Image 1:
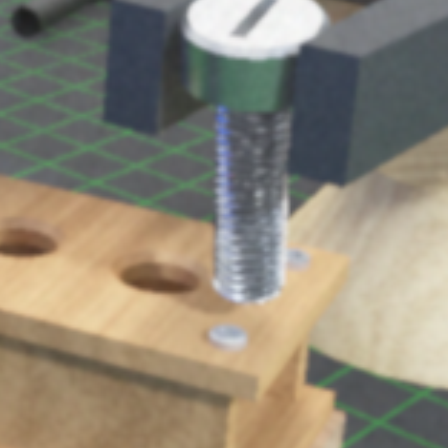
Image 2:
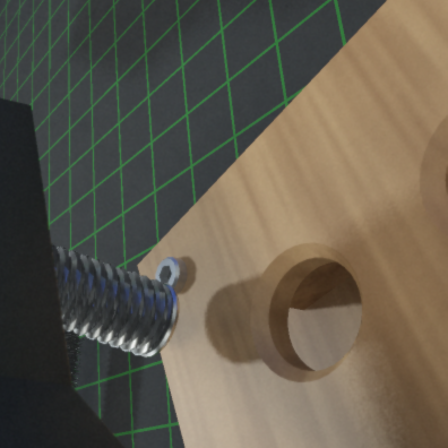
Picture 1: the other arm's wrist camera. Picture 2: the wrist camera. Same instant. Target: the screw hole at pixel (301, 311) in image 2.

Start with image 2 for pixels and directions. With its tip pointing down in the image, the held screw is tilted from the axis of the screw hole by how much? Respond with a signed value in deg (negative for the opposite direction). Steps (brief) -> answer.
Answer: Tip at (158, 321)
10 mm back along its center line: (67, 290)
If it were straight, that would be at (68, 305)
The difference has a component of 14.5 px up in the image
At about 10.14 px/mm, that's 14.5 / 10.14 = 1.4 mm
Its tail end leans asin(1.4 / 10) = 8° that way, so its tip points down in the image
So: +8
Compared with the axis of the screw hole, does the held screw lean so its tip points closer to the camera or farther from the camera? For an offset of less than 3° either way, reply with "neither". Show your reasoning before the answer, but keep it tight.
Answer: Tip at (158, 321)
10 mm back along its center line: (67, 290)
If it were straight, that would be at (68, 305)
The difference has a component of 4.9 px farther from the camera
At about 4.73 px/mm, that's 4.9 / 4.73 = 1.0 mm
Its tail end leans asin(1.0 / 10) = 6° that way, so its tip points closer to the camera
So: closer
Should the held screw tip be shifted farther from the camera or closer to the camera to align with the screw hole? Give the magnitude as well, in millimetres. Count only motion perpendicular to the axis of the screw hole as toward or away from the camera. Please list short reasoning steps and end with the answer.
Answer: Image 2: tip at (158, 321), screw hole at (301, 311)
Image 1: tip at (248, 284), screw hole at (160, 271)
Let g be the gap along the axis, d the offset away from image 2's camera, and s the offset downward in image 2
s ≈ 3.3 mm
In image 2 it looks 12.1 mm out along the axis: 0.73 g + 0.68 d - 0.02 s = 12.1
In image 1 it looks -0.6 mm out along the axis: 0.9 g - 0.37 d + 0.23 s = -0.6
Solving: g = 4.1 mm, d = 13.5 mm
So: 13.5 mm closer
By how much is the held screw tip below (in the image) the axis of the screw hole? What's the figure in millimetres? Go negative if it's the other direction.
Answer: +3.3
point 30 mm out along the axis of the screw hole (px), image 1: (179, 31)
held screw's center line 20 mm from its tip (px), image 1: (252, 131)
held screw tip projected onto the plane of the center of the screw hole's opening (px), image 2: (192, 327)
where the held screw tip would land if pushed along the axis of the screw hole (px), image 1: (245, 317)
